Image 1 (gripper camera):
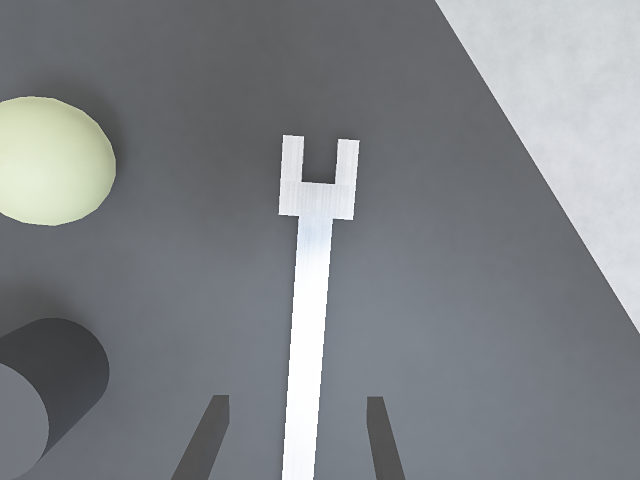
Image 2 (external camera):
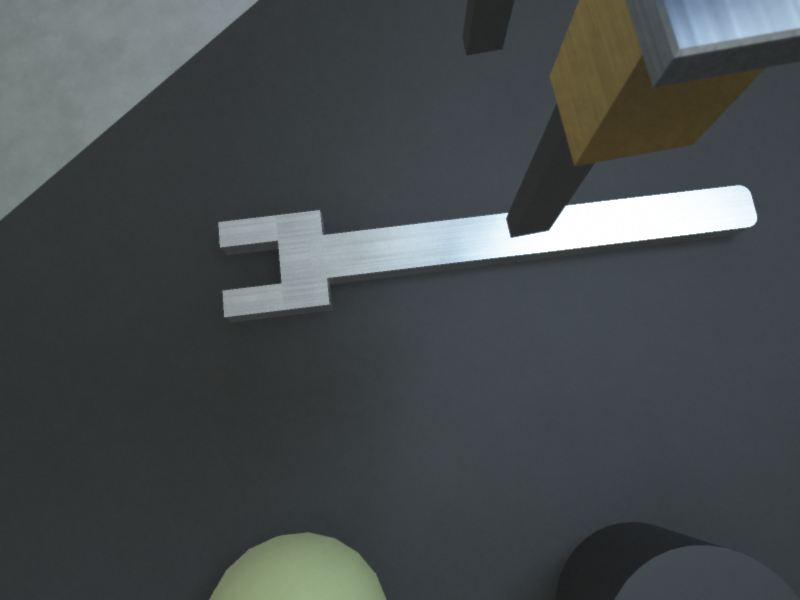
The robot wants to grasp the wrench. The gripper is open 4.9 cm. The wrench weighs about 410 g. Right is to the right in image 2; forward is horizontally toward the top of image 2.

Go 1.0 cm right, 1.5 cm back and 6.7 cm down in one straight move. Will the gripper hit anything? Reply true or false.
false
